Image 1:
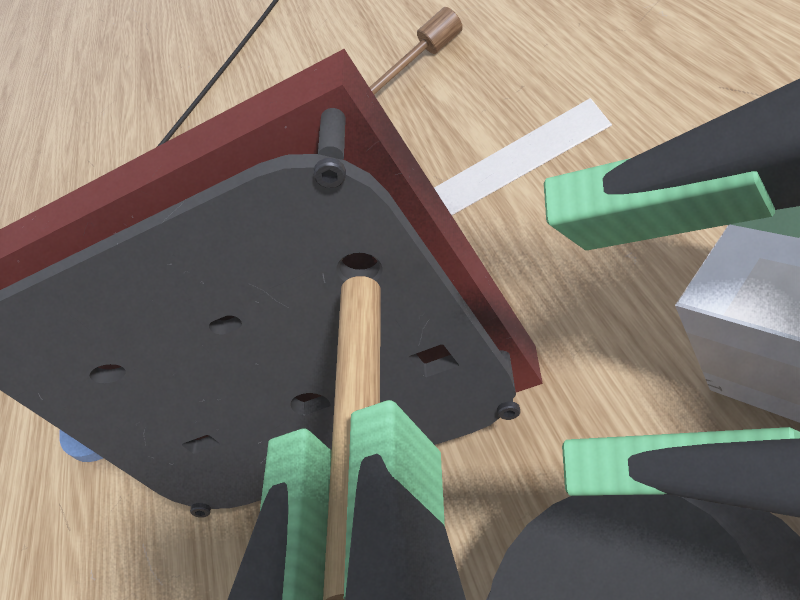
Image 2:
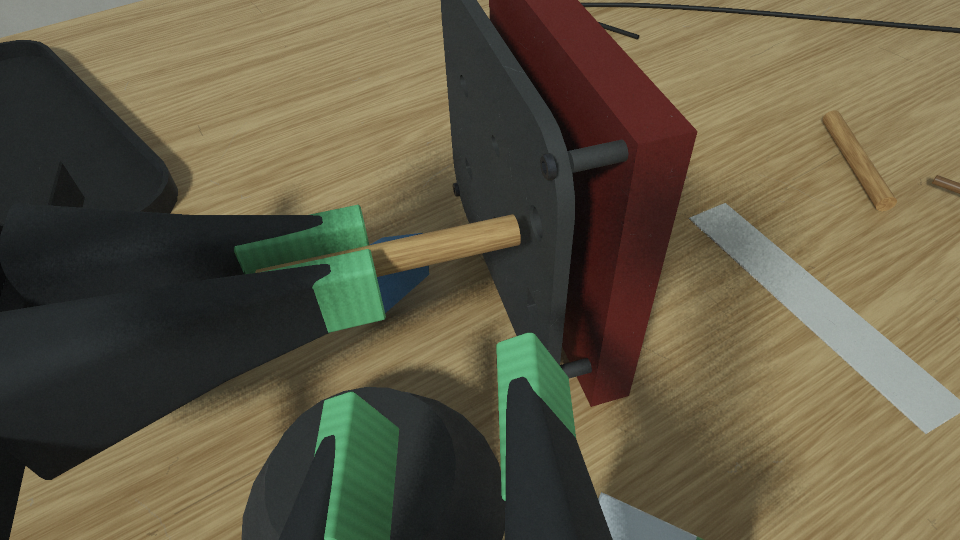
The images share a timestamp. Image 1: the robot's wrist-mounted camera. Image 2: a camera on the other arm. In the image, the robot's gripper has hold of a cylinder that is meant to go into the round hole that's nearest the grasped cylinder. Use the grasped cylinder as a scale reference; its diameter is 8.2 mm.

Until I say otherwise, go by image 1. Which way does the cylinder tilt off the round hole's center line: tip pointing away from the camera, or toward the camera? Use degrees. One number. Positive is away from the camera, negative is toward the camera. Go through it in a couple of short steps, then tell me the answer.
Tip at [360, 290]
30 mm back along its center line: [356, 409]
If it were straight, that would be at [359, 408]
The difference has a component of 0.7 px away from the camera
At about 3.29 px/mm, that's 0.7 / 3.29 = 0.2 mm
Its tail end leans asin(0.2 / 30) = 0° that way
Answer: 0
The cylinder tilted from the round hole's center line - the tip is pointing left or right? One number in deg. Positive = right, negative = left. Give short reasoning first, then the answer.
Tip at [360, 290]
30 mm back along its center line: [356, 409]
If it were straight, that would be at [359, 408]
The difference has a component of 2.3 px left
At about 5.55 px/mm, that's 2.3 / 5.55 = 0.4 mm
Its tail end leans asin(0.4 / 30) = 1° that way, so its tip points right
Answer: 1
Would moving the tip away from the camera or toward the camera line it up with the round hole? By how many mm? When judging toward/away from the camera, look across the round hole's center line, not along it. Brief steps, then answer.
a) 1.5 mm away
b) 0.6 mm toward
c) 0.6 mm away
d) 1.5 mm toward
Image 1: tip at [360, 290], round hole at [359, 269]
Image 2: tip at [515, 229], round hole at [536, 223]
Let g be the gap along the axis, d the offset away from image 1's camera, and s the offset to the right in image 1
s ≈ 0.3 mm
In image 1 it looks 4.3 mm out along the axis: 0.69 g + 0.72 d = 4.3
In image 2 it looks 5.5 mm out along the axis: 0.96 g + 0.26 d - 0.06 s = 5.5
Solving: g = 5.6 mm, d = 0.6 mm
Answer: b
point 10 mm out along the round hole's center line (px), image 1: [358, 303]
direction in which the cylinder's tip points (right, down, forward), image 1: [-0.01, -0.72, 0.69]
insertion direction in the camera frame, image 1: [-0.02, -0.72, 0.69]
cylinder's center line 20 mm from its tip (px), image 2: [441, 246]
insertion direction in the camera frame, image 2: [0.96, -0.23, 0.17]
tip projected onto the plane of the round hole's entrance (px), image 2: [535, 225]
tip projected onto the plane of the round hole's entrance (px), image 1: [361, 271]
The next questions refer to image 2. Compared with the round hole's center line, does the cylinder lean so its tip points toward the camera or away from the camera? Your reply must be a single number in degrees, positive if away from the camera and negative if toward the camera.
-1
